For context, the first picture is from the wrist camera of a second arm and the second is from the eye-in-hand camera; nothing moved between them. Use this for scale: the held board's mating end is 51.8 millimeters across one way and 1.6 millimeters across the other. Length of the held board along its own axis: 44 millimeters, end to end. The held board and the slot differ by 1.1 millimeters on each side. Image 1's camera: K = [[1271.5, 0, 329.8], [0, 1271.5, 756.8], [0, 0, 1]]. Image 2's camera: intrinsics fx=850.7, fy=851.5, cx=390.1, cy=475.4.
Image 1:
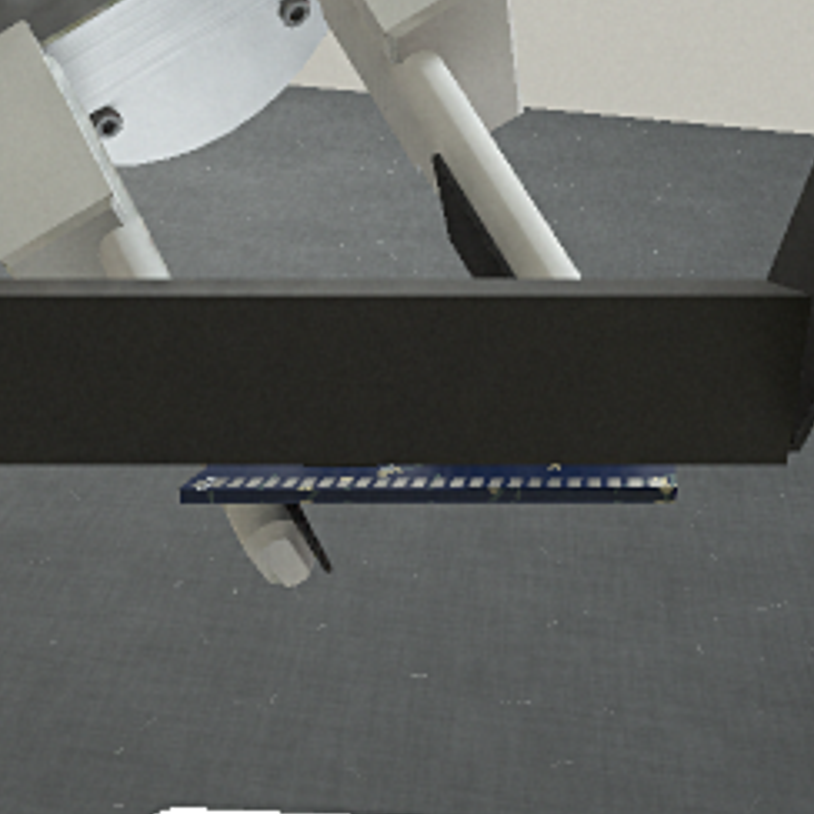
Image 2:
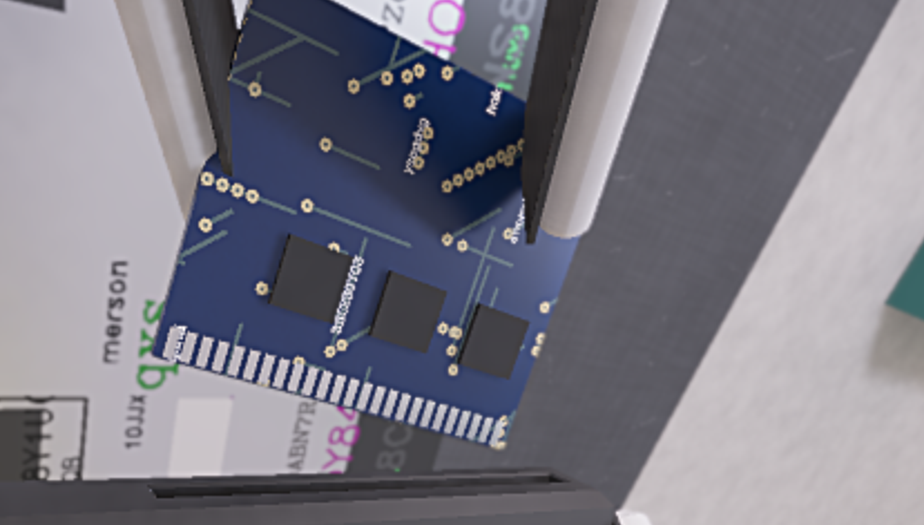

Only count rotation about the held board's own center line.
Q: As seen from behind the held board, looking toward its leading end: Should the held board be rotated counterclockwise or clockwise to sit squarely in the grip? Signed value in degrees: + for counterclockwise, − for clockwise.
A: -25.8
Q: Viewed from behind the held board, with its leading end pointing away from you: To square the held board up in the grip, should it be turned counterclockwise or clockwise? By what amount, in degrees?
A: clockwise, 25.8°
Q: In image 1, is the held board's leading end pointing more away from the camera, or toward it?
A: toward
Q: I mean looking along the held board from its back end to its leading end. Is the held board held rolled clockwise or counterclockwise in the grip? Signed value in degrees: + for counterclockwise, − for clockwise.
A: 25.8
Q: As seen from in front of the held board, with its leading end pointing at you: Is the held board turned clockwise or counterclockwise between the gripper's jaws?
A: clockwise
